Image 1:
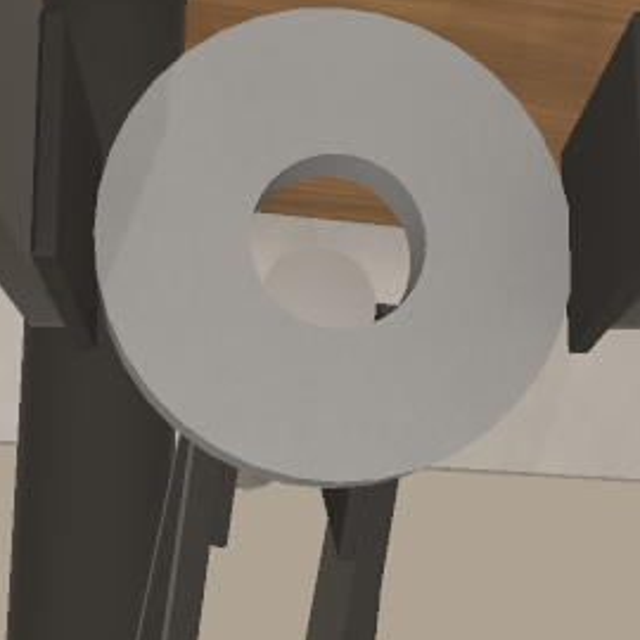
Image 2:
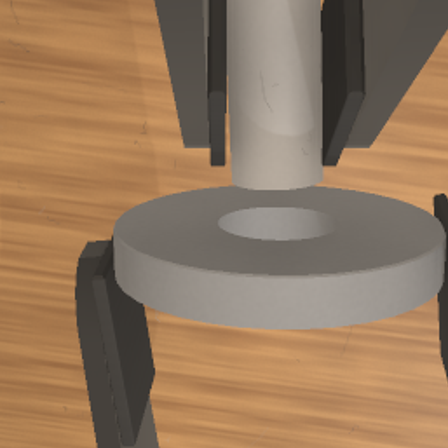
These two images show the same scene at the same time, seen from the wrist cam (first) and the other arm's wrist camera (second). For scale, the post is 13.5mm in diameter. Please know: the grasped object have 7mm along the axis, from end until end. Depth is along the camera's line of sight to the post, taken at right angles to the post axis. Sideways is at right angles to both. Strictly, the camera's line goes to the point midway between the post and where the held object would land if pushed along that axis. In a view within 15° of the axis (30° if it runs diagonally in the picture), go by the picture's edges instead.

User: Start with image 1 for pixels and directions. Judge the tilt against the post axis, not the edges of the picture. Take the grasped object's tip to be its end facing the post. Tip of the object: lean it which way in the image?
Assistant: Right
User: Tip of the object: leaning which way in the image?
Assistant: Left
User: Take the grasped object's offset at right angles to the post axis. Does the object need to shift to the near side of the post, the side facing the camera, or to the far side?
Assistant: near
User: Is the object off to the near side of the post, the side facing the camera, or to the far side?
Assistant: far
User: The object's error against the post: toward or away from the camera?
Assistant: Away
